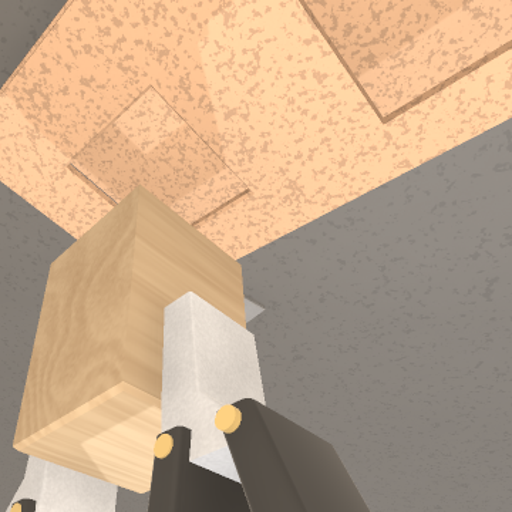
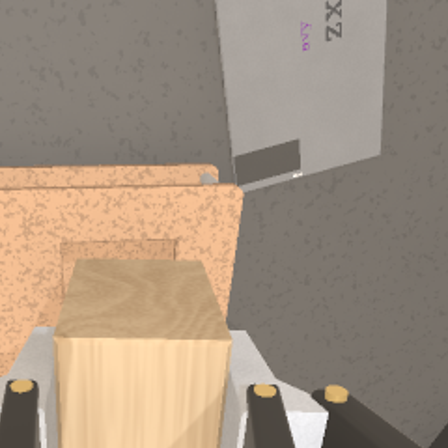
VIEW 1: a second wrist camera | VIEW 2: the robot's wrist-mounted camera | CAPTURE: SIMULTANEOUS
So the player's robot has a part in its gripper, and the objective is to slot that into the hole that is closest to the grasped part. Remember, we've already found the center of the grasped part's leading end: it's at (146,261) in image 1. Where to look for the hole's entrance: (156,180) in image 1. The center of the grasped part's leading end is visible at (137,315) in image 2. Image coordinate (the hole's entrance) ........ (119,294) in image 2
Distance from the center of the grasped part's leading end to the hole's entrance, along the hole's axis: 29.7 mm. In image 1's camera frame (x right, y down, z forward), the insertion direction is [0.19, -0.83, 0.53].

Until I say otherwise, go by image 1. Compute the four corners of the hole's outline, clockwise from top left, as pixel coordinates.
(65,168), (150,89), (250,193), (159,248)

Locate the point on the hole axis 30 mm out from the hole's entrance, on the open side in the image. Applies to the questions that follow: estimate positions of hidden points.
(133,246)

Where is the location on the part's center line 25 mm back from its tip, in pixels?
(142,325)

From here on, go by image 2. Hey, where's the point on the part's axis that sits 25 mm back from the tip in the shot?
(138,347)

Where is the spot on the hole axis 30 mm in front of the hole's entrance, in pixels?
(131,332)

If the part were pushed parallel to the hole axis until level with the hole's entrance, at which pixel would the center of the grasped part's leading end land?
(124,279)

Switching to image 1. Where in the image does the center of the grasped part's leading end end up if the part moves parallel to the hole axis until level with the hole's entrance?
(166,197)

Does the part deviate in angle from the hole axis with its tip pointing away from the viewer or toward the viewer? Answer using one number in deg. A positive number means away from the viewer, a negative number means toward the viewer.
+6

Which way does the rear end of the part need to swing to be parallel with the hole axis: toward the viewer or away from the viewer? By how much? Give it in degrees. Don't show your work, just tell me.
6 deg away

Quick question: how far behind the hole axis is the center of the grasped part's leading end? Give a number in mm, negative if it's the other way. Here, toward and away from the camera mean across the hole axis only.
+4.8

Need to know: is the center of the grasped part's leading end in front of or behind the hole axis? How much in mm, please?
4.8 mm behind

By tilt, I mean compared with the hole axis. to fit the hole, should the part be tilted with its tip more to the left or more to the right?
right

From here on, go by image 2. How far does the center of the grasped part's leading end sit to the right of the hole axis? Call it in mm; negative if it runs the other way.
+3.9

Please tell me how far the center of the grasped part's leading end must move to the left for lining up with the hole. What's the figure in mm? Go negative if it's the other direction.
+3.9
